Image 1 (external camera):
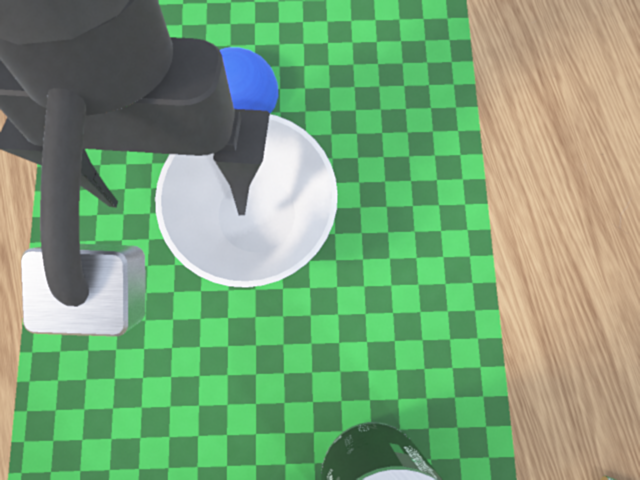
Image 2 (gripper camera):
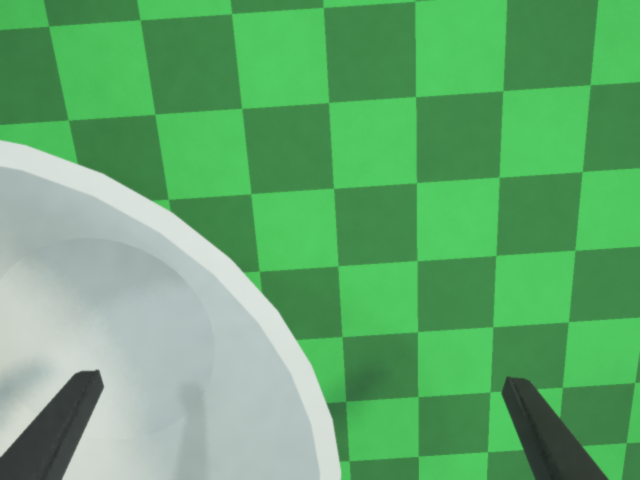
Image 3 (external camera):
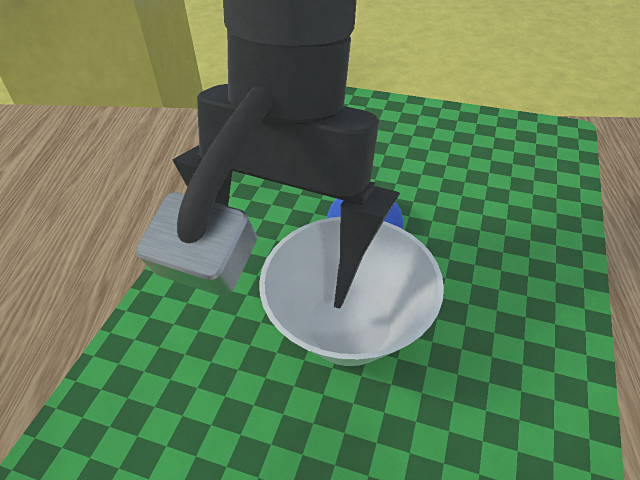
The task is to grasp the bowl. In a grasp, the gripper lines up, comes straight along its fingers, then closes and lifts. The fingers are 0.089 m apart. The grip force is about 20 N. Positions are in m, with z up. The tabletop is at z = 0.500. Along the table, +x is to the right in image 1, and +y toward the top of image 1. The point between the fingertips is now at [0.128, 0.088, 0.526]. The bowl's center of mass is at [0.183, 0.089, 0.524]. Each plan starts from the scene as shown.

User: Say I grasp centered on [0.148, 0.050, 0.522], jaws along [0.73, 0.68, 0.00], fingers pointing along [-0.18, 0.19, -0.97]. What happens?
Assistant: It swings in the fingers, since they grip too far from its center of mass.

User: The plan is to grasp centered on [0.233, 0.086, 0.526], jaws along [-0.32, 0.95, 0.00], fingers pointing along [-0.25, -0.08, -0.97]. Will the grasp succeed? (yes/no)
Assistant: no
